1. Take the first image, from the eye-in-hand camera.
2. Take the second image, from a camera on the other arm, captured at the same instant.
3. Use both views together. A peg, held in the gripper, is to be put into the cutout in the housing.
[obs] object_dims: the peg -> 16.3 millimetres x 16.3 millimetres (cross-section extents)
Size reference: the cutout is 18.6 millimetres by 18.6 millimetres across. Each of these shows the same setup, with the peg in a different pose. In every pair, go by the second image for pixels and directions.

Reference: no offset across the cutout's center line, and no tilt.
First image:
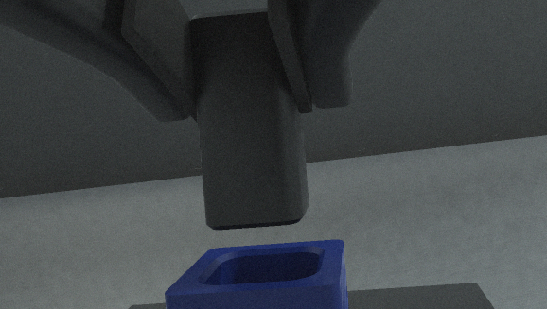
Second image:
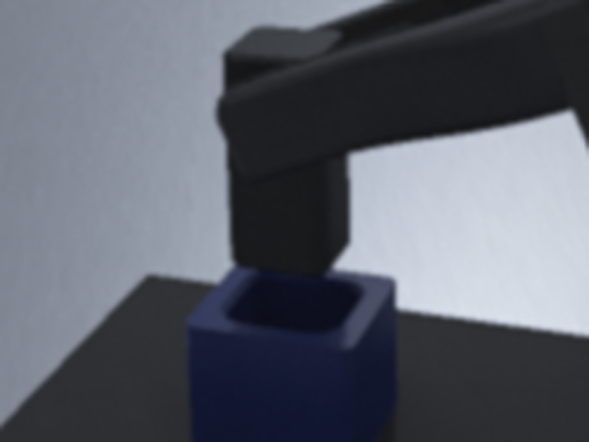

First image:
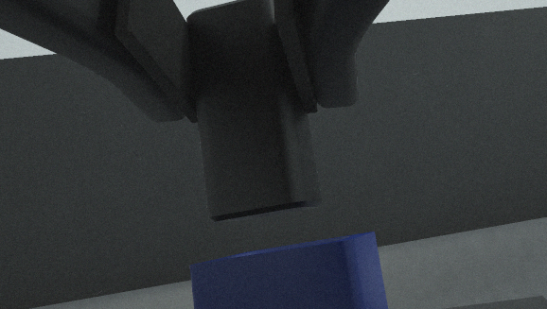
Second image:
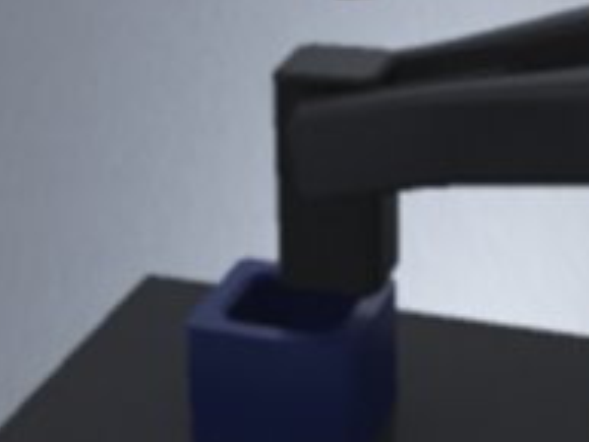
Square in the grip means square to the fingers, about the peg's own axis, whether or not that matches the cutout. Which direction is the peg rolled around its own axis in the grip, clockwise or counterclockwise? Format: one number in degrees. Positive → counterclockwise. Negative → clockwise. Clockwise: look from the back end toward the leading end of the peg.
-8
